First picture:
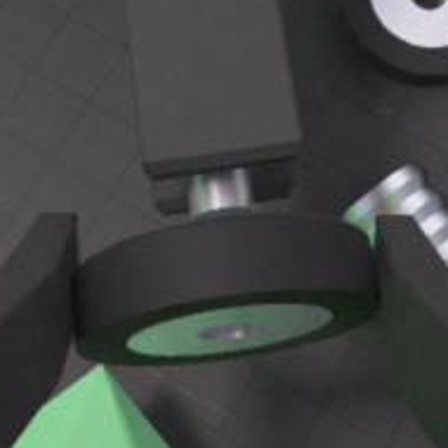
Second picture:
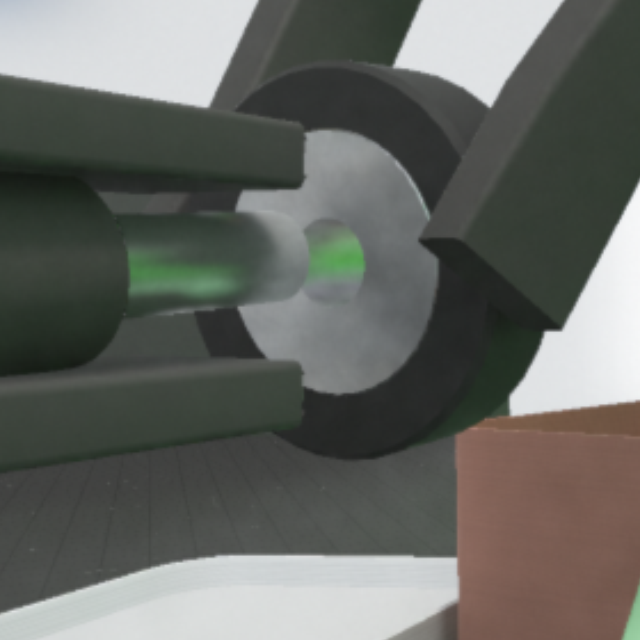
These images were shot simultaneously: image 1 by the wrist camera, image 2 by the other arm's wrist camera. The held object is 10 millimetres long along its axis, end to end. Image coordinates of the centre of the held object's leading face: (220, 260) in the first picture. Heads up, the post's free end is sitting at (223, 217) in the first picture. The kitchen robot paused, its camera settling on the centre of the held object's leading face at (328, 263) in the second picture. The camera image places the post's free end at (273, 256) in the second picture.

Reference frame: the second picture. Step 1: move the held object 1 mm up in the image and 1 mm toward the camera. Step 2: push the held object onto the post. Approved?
Not yet. That move goes the wrong way. Move the held object 1 mm up in the image and 1 mm away from the camera. Then slide it straight on.
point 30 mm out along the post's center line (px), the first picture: (254, 432)
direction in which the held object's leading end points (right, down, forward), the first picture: [-0.14, -0.89, 0.44]
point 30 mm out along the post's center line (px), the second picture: (466, 243)
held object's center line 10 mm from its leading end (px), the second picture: (395, 257)
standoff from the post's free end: 6 mm
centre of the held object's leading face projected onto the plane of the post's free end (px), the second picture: (283, 266)
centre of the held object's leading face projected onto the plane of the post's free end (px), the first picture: (215, 220)
